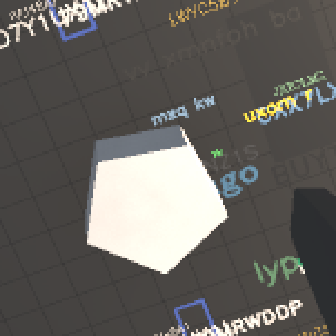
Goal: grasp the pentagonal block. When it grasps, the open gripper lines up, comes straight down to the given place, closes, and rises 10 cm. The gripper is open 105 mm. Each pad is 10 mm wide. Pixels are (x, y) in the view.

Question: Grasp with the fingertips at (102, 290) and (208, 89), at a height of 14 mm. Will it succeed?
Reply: Yes.
